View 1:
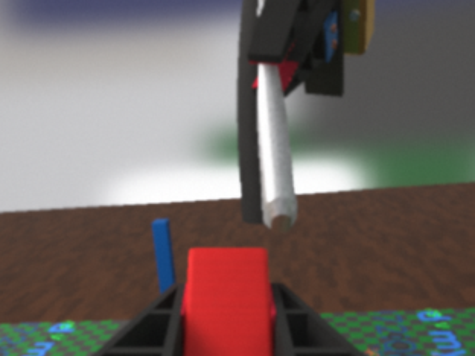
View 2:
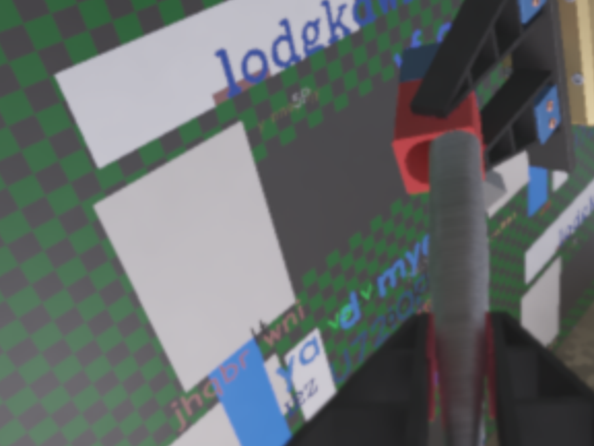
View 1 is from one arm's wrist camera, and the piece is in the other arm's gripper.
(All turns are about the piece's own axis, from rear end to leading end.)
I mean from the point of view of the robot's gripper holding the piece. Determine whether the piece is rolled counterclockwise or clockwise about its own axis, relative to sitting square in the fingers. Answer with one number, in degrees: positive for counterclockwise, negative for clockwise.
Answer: 10
